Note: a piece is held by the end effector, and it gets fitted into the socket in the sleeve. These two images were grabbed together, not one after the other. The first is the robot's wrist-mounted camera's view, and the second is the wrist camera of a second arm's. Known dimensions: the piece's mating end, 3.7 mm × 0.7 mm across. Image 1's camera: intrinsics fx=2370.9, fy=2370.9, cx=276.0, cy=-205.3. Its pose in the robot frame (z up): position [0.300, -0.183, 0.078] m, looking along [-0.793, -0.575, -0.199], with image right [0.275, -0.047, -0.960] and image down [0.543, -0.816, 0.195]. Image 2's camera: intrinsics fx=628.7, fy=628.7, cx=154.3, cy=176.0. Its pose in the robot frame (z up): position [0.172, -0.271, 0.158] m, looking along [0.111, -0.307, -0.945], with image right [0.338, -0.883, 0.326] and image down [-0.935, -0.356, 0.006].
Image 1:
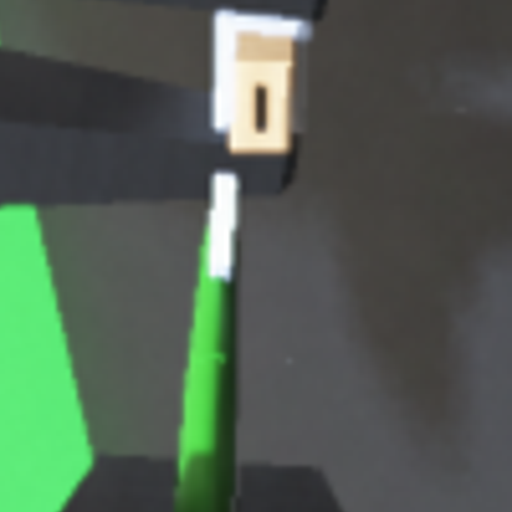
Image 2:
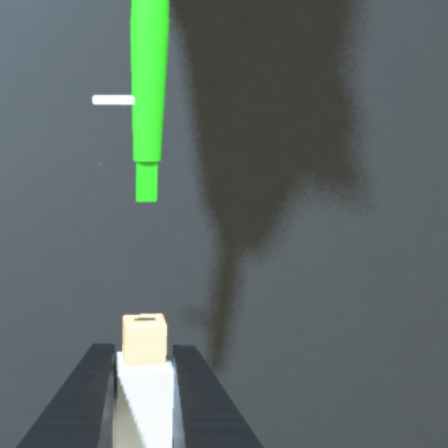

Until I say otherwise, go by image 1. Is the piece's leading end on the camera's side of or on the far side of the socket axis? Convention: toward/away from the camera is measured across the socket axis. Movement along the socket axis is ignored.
camera's side

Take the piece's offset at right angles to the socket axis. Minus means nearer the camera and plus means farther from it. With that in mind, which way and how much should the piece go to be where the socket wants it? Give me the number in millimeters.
+0.6 mm
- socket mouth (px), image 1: (260, 108)
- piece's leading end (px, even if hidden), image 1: (222, 210)
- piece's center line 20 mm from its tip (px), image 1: (215, 327)
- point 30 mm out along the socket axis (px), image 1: (256, 252)
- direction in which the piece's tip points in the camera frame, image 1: [0.00, -0.20, 0.98]
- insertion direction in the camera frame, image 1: [0.00, -0.21, 0.98]
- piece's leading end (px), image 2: (146, 201)
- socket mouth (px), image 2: (144, 319)
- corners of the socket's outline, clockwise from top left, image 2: (133, 318), (155, 317), (156, 320), (133, 321)
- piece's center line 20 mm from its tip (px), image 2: (148, 85)
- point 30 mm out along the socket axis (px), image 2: (148, 163)
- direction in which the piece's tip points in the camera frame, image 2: [-0.02, 0.97, 0.24]
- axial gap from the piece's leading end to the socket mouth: 23.9 mm
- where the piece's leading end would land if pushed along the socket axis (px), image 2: (143, 325)
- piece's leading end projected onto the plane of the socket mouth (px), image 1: (229, 99)
